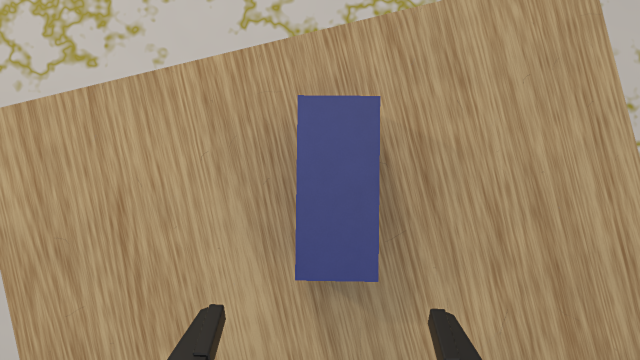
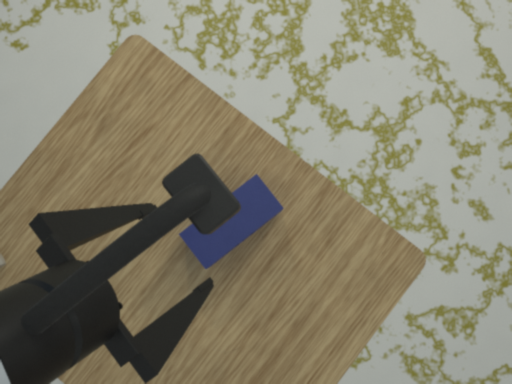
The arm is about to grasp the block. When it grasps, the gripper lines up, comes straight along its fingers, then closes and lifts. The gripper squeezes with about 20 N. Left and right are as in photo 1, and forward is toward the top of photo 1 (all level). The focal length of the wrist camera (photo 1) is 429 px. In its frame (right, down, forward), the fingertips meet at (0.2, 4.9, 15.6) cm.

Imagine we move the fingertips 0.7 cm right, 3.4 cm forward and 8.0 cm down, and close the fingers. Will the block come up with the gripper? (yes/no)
yes
